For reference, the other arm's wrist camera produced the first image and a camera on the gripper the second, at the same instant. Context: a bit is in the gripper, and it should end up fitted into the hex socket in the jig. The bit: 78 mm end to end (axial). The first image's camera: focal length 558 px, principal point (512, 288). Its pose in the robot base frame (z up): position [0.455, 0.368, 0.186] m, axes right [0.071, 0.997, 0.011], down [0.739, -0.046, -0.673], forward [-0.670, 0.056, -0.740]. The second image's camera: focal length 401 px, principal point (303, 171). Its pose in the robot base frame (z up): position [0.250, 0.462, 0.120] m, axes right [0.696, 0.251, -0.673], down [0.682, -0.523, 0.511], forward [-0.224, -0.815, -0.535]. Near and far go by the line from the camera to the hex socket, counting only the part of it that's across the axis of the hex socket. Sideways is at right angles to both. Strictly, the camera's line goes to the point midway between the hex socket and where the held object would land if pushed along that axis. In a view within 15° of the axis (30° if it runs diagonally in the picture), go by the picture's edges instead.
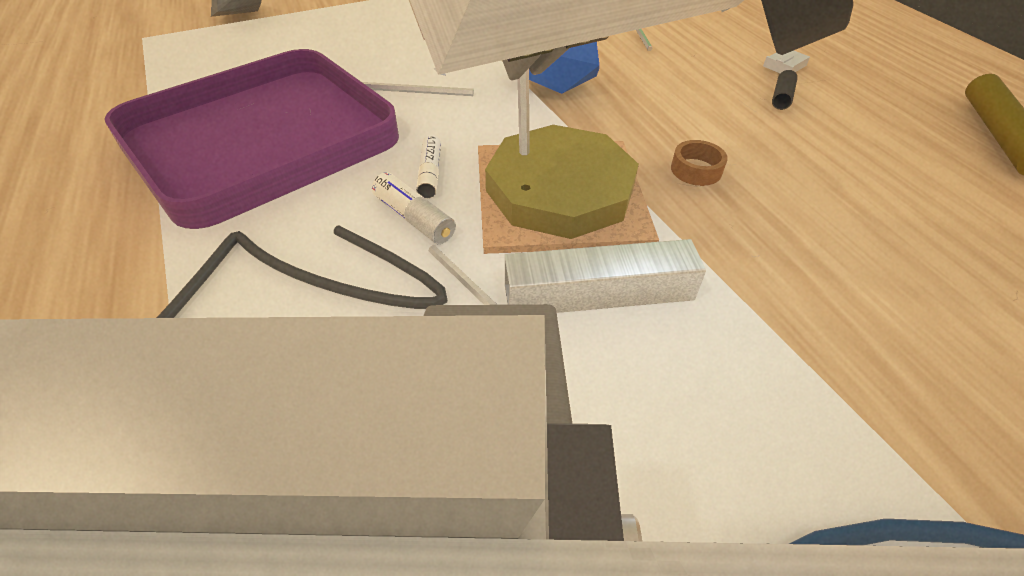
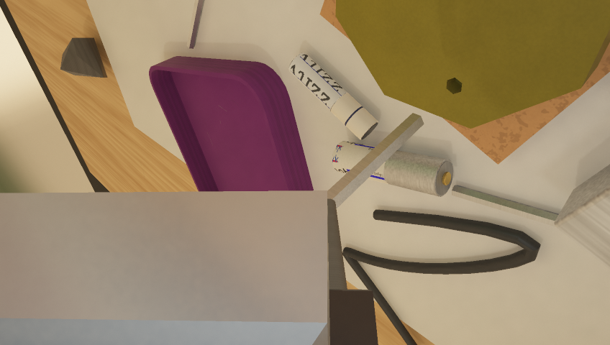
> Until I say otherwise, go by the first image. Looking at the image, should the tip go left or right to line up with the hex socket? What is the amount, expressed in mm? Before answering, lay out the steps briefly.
Tip at (524, 153), hex socket at (525, 187)
Gap along the axis ≈ 19.9 mm
Pushed straight in, it lands at (523, 188)
Its miss has a component of 2.2 px left
Scale that way ≈ 2.07 px/mm
Offset = 2.2 / 2.07 = 1.1 mm
Answer: Right, 1.1 mm
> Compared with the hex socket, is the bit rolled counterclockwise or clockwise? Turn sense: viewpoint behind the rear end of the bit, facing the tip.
Counterclockwise
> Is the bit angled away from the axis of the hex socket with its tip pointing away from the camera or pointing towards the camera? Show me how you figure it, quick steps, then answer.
Tip at (524, 153)
30 mm back along its center line: (523, 93)
If it were straight, that would be at (526, 91)
The difference has a component of 1.3 px towards the camera
At about 1.21 px/mm, that's 1.3 / 1.21 = 1.1 mm
Its rear end leans asin(1.1 / 30) = 2° that way, so its tip points away from the camera
Answer: Away
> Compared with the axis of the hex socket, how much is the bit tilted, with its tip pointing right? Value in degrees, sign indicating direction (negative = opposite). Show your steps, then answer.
Tip at (524, 153)
30 mm back along its center line: (523, 93)
If it were straight, that would be at (526, 91)
The difference has a component of 3.0 px left
At about 2.4 px/mm, that's 3.0 / 2.4 = 1.2 mm
Its rear end leans asin(1.2 / 30) = 2° that way, so its tip points right
Answer: 2
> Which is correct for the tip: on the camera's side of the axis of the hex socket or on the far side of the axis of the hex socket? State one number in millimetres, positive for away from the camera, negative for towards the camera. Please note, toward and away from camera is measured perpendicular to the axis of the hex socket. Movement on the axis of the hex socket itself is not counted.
-0.5
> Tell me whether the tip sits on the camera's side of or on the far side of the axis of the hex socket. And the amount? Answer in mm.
Camera's side, 0.5 mm
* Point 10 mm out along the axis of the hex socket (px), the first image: (526, 170)
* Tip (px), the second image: (416, 120)
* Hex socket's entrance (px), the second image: (454, 85)
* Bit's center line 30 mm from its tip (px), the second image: (346, 186)
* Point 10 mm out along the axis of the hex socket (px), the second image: (436, 100)
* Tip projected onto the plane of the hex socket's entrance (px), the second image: (452, 89)
